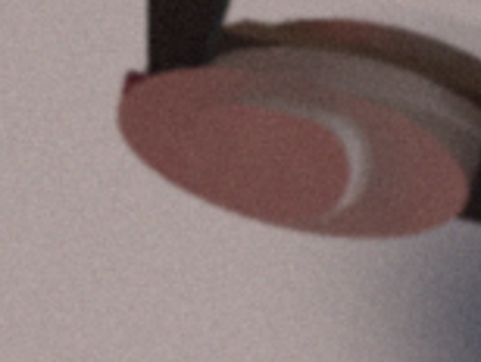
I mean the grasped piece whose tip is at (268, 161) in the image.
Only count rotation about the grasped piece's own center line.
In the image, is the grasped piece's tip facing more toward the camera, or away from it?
Toward
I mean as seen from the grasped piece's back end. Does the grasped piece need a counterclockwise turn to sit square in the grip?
Yes
